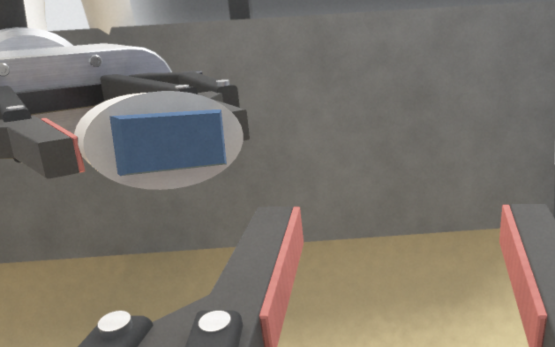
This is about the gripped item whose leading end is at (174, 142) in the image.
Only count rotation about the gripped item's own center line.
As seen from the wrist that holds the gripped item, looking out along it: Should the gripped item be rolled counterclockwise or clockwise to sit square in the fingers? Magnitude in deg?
clockwise, 4.8°

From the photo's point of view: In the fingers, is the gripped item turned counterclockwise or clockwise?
clockwise
